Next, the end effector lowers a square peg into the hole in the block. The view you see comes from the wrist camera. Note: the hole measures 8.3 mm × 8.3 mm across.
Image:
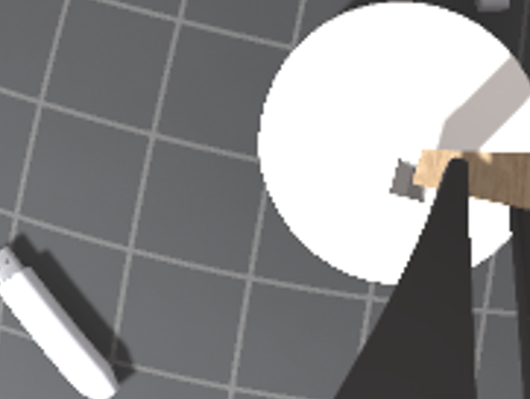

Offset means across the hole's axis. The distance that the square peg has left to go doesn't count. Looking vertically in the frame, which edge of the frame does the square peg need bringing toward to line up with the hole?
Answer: The bottom edge

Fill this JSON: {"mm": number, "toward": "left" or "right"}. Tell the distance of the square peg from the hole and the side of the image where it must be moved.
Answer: {"mm": 3.6, "toward": "left"}

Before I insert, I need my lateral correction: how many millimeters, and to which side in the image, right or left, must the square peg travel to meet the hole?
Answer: 3.6 mm, left

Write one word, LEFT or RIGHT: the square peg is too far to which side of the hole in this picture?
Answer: RIGHT

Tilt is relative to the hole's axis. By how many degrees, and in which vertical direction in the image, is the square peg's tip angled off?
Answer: 1.6° up

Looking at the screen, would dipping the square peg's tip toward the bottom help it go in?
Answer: Yes

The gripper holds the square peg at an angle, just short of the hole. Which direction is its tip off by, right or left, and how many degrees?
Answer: Left, 2.0 degrees

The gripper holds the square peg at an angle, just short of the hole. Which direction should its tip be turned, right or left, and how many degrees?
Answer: Right, 2.0 degrees

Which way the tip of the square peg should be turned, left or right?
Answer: It should be turned to the right.
